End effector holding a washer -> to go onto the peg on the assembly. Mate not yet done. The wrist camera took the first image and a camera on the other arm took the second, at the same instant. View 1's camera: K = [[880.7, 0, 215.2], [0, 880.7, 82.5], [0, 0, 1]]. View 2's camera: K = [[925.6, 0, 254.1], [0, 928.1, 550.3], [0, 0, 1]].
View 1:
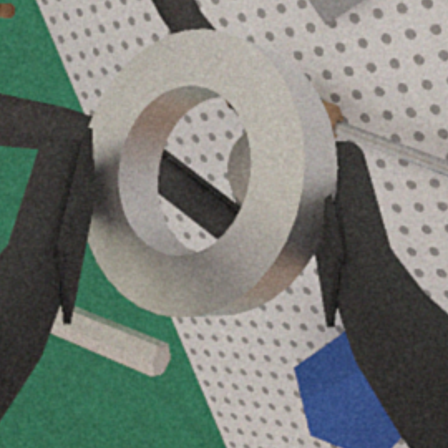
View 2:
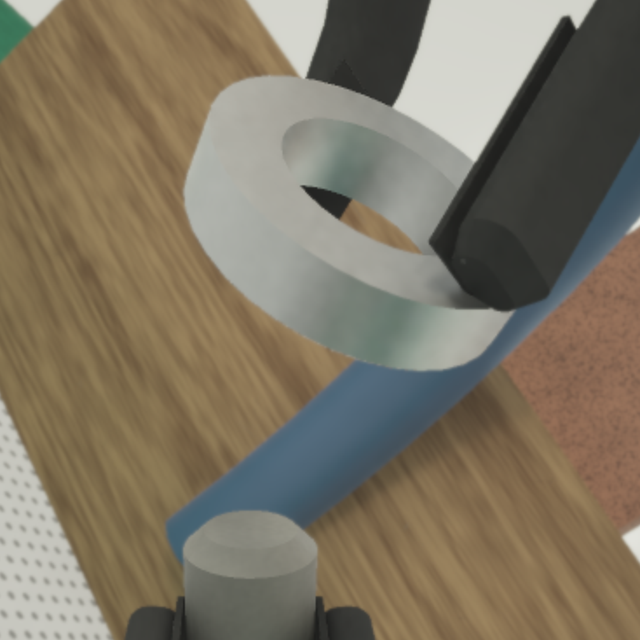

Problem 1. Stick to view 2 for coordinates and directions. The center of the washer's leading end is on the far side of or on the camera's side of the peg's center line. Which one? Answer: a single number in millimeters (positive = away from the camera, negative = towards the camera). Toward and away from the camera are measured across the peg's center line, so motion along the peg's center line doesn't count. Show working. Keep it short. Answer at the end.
Leading end at (346, 249), peg at (250, 528)
Gap along the axis ≈ 26.0 mm
Pushed straight on, it lands at (333, 534)
Its miss has a component of 3.6 px towards the camera
Scale that way ≈ 4.32 px/mm
Offset = 3.6 / 4.32 = 0.8 mm
So: -0.8

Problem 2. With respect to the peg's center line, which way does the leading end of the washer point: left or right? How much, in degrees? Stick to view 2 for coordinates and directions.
Left, 22°

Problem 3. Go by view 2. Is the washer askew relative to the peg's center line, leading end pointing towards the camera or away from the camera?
Away
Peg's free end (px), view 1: (274, 166)
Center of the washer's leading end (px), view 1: (218, 175)
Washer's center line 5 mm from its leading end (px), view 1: (189, 170)
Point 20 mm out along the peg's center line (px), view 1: (273, 135)
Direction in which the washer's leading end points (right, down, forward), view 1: [0.60, 0.18, 0.78]
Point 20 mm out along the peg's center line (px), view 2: (251, 318)
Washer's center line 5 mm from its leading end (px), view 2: (373, 197)
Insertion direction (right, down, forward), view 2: [-0.01, 0.90, 0.43]
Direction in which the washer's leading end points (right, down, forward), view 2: [-0.36, 0.58, 0.73]
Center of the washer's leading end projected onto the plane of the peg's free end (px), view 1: (231, 207)

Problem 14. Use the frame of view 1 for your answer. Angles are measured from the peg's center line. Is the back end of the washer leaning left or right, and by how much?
Left, 33°

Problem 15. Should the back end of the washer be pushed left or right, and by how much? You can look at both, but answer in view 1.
Right, 33°
